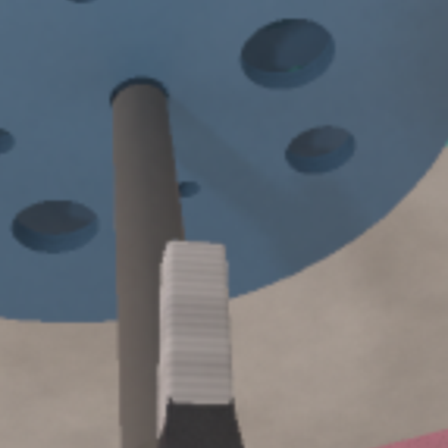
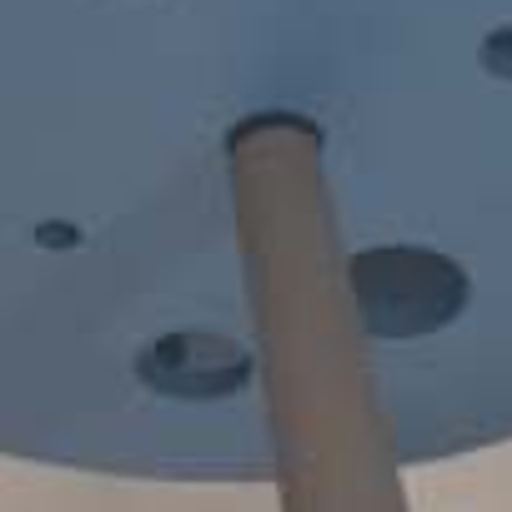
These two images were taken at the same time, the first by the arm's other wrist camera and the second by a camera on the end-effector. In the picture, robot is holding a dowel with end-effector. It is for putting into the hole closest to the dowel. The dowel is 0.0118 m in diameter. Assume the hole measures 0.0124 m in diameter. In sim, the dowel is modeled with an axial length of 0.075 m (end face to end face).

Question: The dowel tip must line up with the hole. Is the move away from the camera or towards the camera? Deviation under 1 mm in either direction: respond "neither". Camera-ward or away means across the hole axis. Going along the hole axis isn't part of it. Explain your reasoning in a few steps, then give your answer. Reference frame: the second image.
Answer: The second image: leading end at [274, 161], hole at [275, 147]
The first image: leading end at [140, 107], hole at [140, 98]
Let g be the gap along the axis, d the offset away from the second image's camera, and s the offset to the right in the second image
s ≈ 0.0 mm
In the second image it looks 1.7 mm out along the axis: 0.71 g + 0.7 d = 1.7
In the first image it looks -0.1 mm across the axis (right is positive): 0.96 d + 0.27 s = -0.1
Solving: g = 2.5 mm, d = -0.1 mm
Final answer: neither
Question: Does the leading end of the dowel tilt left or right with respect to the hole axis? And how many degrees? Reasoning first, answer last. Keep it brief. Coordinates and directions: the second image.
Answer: Leading end at [274, 161]
30 mm back along its center line: [314, 359]
If it were straight, that would be at [255, 365]
The difference has a component of 58.2 px right
At about 9.41 px/mm, that's 58.2 / 9.41 = 6.2 mm
Its tail end leans asin(6.2 / 30) = 12° that way, so its leading end points left
Final answer: Left, 12°
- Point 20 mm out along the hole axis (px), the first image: [141, 175]
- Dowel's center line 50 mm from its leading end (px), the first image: [155, 302]
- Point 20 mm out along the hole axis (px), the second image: [263, 272]
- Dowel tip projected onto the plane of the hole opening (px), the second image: [275, 147]
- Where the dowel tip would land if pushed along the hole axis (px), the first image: [139, 98]
